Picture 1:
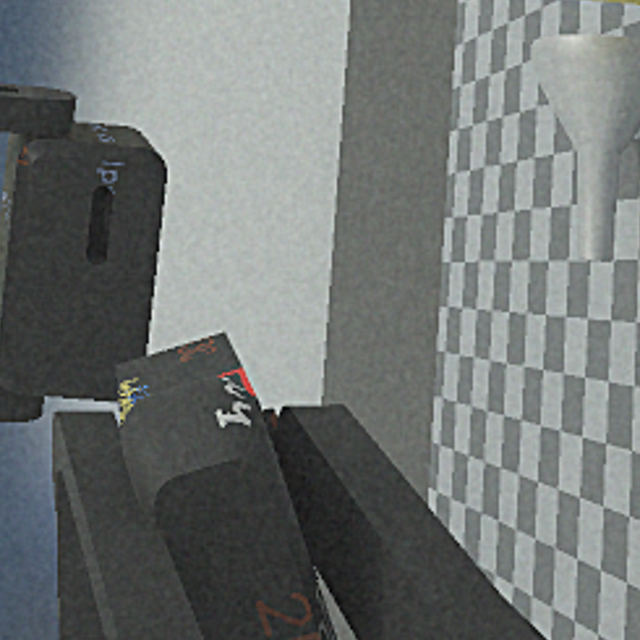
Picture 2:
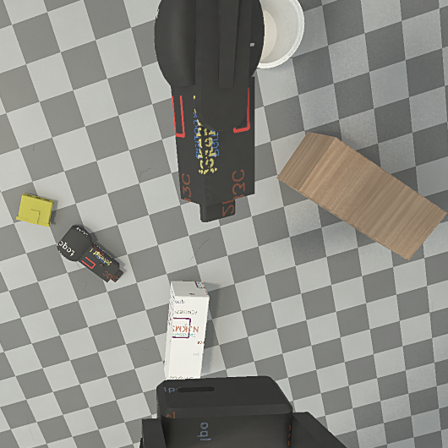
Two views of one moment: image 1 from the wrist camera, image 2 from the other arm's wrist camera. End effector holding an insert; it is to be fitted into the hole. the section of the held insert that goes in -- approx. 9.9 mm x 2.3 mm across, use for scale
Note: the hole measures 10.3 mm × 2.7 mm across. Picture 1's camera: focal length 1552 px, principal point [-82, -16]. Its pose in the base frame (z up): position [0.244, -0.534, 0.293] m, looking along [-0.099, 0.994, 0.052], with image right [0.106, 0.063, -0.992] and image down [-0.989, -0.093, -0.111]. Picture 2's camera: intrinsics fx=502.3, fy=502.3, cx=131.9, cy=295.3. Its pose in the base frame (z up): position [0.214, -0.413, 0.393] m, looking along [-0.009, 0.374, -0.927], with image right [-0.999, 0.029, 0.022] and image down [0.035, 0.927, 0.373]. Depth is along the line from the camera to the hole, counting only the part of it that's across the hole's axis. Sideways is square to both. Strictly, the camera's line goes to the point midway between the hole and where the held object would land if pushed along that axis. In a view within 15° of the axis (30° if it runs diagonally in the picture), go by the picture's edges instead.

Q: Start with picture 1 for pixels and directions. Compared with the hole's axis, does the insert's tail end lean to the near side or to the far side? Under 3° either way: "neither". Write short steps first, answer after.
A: If it were straight, the insert would be seen about 23° from end-on
It's seen about 15° from end-on
Its tail end leans 23 - 15 = 8° to the near side, so its tip points to the far side
Answer: Near side
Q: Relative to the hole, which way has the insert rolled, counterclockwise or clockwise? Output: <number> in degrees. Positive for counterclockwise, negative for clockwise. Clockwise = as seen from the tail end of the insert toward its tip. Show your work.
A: Across its tip, its midline runs from [179, 406] to [200, 400]
Matched to the hole, that would run from [178, 402] to [200, 405]
So it's rolled about 24° counterclockwise
Answer: 24
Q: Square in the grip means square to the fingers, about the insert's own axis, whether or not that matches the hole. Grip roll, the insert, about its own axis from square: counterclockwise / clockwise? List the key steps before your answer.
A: Across its tip, its midline runs from [179, 406] to [200, 400]
Square in the fingers, that would run from [178, 403] to [200, 403]
So it's rolled about 17° counterclockwise
Answer: Counterclockwise
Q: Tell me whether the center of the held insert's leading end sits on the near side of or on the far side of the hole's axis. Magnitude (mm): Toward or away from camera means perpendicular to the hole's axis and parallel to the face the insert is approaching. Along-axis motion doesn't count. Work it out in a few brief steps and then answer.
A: Picture 1: tip at [189, 403], hole at [99, 225]
Picture 2: tip at [218, 217], hole at [195, 389]
Let g be the gap along the axis, d the offset away from picture 1's camera, and s the offset to the right in picture 1
s ≈ -0.5 mm
In picture 1 it looks 19.4 mm out along the axis: 0.29 g + 0.96 d = 19.4
In picture 2 it looks 42.1 mm out along the axis: 0.89 g + 0.31 d + 0.34 s = 42.1
Solving: g = 45.2 mm, d = 6.6 mm
Answer: 6.6 mm to the far side
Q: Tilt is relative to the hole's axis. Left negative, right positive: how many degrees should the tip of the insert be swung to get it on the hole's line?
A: -3°
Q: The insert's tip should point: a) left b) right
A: a
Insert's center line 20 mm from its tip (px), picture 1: [207, 465]
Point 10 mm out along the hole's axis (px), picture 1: [111, 246]
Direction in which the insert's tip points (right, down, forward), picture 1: [0.10, 0.00, 1.00]
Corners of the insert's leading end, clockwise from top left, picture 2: [200, 221], [230, 212], [236, 214], [205, 222]
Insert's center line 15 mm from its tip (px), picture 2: [215, 156]
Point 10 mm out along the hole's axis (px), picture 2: [195, 355]
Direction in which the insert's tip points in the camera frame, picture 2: [0.12, 0.90, 0.42]
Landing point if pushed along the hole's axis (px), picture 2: [215, 382]
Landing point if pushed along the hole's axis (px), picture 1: [120, 272]
